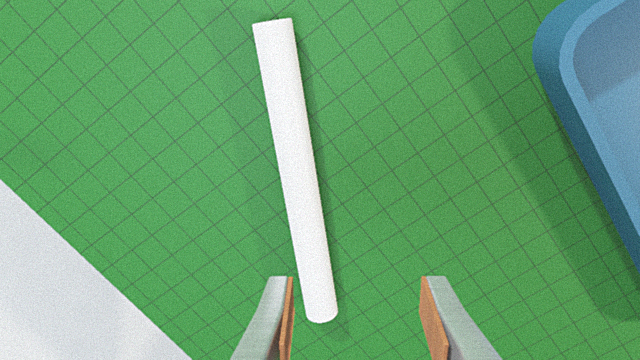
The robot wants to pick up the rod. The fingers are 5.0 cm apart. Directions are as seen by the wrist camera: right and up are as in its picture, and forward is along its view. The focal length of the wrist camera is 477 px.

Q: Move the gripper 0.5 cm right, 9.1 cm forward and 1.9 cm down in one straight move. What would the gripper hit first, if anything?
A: Nothing

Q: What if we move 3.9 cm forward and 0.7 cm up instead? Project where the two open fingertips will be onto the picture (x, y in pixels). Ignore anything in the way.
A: (298, 261) and (403, 260)

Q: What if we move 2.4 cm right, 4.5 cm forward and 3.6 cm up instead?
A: (348, 199) and (450, 198)

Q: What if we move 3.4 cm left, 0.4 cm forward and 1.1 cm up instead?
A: (211, 264) and (334, 264)

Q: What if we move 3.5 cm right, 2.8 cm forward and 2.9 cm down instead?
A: (374, 344) and (484, 344)

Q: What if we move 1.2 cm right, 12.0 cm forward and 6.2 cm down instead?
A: (323, 346) and (400, 346)

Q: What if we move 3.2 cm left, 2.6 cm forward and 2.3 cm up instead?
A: (226, 229) and (337, 229)

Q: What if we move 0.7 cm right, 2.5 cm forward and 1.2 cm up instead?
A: (311, 255) and (423, 254)
